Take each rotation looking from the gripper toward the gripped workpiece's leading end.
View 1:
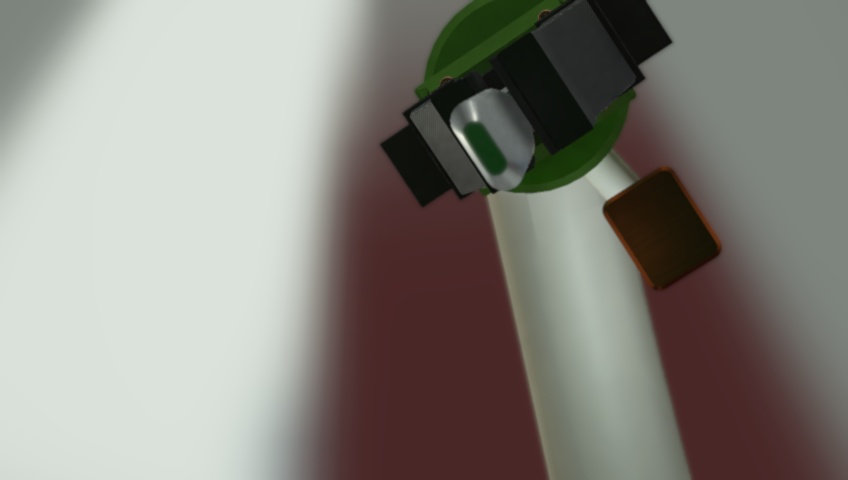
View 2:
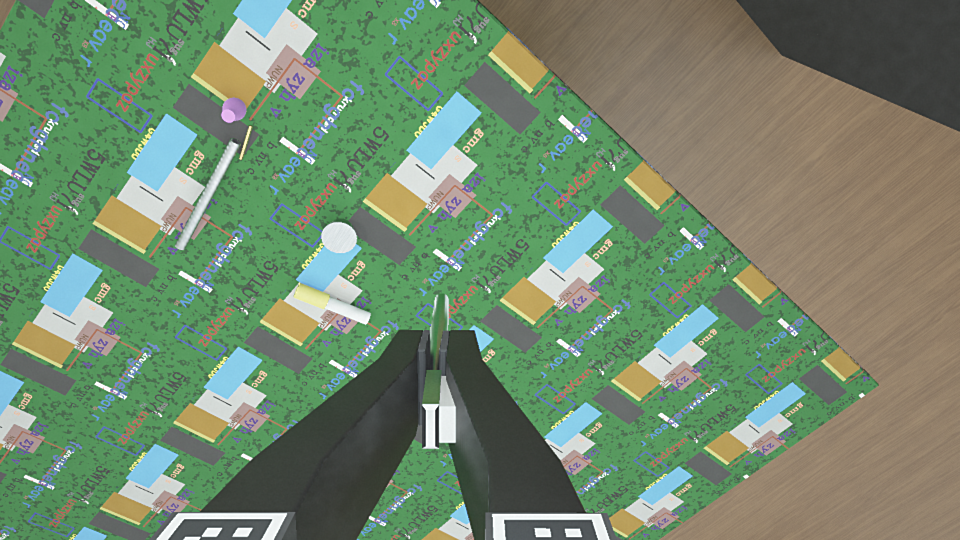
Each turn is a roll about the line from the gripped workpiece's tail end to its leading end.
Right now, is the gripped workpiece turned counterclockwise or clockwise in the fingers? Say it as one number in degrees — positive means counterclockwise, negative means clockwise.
0
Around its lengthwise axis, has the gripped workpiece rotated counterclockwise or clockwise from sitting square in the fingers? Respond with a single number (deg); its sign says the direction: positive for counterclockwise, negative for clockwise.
0
